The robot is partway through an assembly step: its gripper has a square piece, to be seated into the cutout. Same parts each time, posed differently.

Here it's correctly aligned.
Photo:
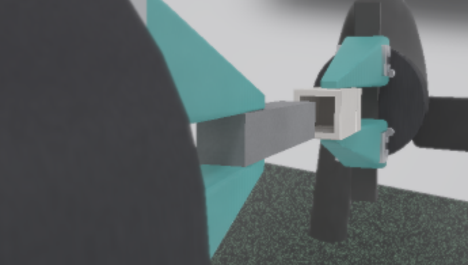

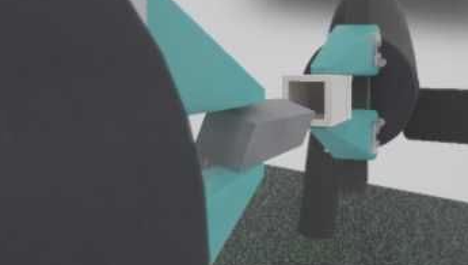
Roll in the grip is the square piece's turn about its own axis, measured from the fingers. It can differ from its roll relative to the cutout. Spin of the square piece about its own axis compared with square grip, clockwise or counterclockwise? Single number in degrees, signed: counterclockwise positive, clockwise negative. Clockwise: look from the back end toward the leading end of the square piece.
-21
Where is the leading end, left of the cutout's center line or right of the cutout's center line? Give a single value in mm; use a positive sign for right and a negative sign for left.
-0.2
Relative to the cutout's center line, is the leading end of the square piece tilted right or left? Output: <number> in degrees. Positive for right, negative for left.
-1
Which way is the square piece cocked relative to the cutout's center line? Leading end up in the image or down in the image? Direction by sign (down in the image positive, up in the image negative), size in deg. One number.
1
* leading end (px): (292, 121)
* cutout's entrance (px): (306, 100)
